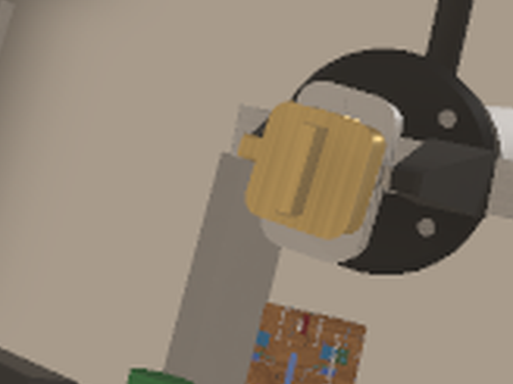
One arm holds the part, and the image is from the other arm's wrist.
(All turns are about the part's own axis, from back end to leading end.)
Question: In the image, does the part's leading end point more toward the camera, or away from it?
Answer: Toward
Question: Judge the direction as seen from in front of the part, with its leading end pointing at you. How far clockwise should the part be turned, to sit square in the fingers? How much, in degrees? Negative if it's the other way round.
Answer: -6
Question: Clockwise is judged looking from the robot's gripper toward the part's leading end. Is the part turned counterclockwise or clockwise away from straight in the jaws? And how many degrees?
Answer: Counterclockwise, 6°
